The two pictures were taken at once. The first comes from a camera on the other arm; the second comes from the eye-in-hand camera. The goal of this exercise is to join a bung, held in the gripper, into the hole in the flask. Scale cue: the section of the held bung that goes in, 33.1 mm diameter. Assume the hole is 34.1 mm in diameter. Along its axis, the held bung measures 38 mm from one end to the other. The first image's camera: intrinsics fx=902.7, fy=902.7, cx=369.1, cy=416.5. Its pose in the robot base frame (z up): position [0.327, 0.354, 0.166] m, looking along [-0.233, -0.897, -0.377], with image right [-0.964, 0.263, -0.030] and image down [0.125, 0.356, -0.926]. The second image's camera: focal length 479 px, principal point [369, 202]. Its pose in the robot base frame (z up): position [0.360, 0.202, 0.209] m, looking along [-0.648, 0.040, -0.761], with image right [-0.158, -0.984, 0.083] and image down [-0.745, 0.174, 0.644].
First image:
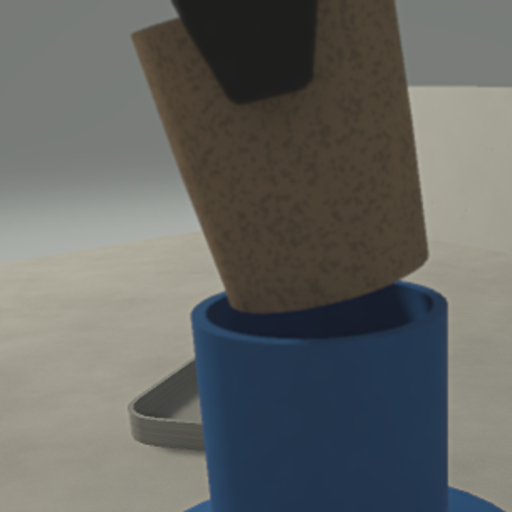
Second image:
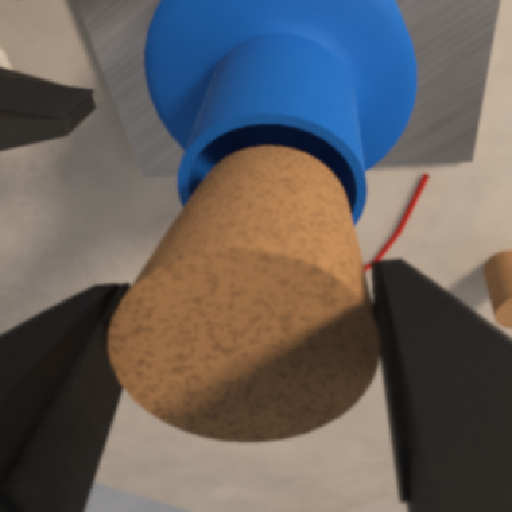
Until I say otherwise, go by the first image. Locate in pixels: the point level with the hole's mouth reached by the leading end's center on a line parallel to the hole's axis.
[330, 305]
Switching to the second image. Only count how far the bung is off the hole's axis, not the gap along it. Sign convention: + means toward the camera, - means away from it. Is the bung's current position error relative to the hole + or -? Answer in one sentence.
The error is -.
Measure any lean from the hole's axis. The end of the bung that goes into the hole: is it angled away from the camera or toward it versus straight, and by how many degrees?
Away from the camera, 11°
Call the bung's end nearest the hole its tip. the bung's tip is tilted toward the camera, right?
no
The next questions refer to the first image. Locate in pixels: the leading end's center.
[329, 276]
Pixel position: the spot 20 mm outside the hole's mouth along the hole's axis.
[312, 168]
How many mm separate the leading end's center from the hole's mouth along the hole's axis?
4 mm
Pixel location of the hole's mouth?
[319, 305]
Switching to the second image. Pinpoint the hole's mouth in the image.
[274, 195]
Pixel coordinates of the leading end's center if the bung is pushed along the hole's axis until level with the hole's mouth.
[275, 201]
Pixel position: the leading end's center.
[274, 215]
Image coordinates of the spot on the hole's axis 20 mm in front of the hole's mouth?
[267, 267]
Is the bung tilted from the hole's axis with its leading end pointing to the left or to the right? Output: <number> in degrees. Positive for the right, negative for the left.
2
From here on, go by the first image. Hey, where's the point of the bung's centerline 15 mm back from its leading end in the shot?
[303, 175]
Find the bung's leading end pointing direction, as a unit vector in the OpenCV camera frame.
[0.22, 0.90, 0.38]
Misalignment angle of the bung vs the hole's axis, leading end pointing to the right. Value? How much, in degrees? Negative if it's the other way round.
11
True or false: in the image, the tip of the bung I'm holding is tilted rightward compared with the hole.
True
